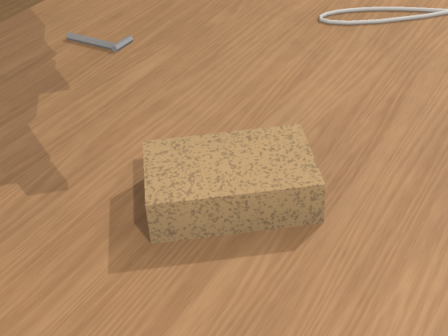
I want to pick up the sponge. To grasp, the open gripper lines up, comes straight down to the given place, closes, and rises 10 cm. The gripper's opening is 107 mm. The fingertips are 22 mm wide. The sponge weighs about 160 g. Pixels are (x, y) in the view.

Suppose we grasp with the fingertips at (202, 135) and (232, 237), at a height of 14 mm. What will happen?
It's held firmly, and lifts cleanly.
